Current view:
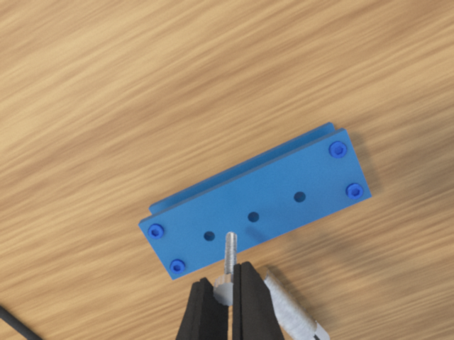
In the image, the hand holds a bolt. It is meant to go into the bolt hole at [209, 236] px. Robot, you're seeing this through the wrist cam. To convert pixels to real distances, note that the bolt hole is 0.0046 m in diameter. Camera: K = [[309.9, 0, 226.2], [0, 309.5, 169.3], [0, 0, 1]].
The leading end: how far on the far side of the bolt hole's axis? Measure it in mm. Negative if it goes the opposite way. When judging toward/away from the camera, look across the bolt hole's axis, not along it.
-7.1
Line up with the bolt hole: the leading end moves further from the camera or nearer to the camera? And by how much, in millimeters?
7.1 mm further
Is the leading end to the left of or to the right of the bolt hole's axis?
right
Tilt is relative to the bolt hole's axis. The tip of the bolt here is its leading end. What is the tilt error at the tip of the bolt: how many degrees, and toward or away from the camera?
10° toward the camera
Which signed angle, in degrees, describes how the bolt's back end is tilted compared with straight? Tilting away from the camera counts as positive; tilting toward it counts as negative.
+10°
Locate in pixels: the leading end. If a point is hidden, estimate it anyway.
(231, 235)
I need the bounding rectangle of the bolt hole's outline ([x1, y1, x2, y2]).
[203, 231, 215, 241]
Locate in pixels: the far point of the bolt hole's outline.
(209, 241)
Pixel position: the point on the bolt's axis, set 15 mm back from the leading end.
(230, 265)
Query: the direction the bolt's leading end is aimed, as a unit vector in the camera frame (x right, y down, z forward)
[0.03, -0.45, 0.89]
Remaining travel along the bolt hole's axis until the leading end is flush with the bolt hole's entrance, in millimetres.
11.3 mm
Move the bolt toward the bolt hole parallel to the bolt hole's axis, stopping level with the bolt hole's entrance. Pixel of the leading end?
(231, 221)
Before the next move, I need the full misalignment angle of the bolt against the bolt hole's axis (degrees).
10
